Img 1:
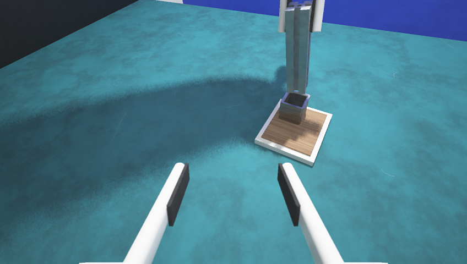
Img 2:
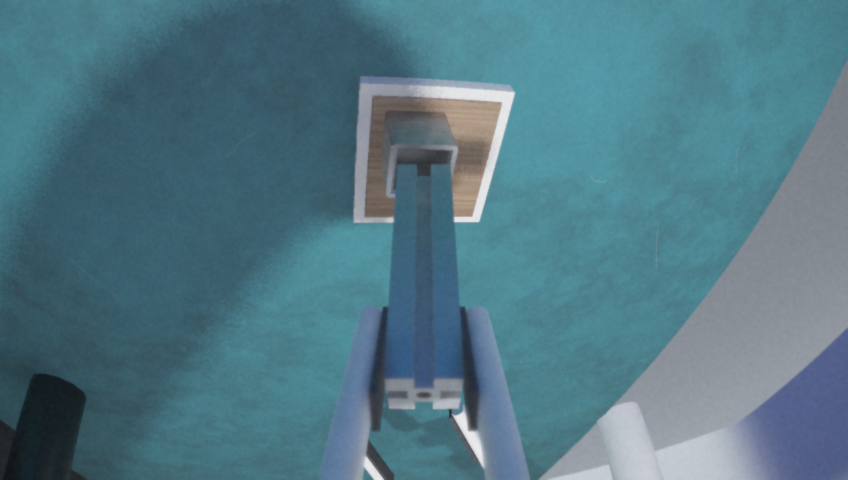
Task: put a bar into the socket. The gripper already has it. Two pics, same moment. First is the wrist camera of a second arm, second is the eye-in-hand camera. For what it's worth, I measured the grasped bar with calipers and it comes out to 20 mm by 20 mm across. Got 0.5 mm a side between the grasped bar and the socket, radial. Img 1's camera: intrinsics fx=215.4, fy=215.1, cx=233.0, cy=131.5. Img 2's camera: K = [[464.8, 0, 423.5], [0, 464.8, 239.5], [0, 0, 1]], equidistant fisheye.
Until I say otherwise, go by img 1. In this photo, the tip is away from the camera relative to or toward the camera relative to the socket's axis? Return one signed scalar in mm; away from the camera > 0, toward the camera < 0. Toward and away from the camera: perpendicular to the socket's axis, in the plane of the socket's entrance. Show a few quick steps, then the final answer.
Img 1: tip at [297, 87], socket at [295, 98]
Img 2: tip at [424, 184], socket at [421, 172]
Let g be the gap along the axis, d the offset away from img 1's camera, and s the offset to the right in img 1
s ≈ -0.3 mm
In img 1 it looks 12.1 mm out along the axis: 0.77 g + 0.64 d = 12.1
In img 2 it looks 5.0 mm out along the axis: 0.62 g - 0.78 d + 0.08 s = 5.0
Solving: g = 12.7 mm, d = 3.6 mm
Answer: 3.6
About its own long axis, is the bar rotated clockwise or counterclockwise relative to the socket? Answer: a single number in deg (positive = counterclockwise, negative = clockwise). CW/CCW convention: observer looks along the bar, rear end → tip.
8
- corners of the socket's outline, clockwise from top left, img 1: [290, 90], [307, 95], [301, 106], [283, 101]
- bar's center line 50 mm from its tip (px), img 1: [298, 46]
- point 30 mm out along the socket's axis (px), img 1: [300, 77]
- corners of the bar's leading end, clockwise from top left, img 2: [397, 164], [450, 164], [448, 203], [399, 203]
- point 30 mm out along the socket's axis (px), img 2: [432, 222]
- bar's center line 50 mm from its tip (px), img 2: [424, 288]
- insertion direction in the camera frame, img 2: [-0.14, -0.71, 0.69]
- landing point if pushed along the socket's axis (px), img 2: [419, 165]
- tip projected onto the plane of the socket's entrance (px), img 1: [295, 96]
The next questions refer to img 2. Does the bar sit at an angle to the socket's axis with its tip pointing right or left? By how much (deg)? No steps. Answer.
right, 8 degrees
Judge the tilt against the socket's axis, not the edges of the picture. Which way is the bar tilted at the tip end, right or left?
Right
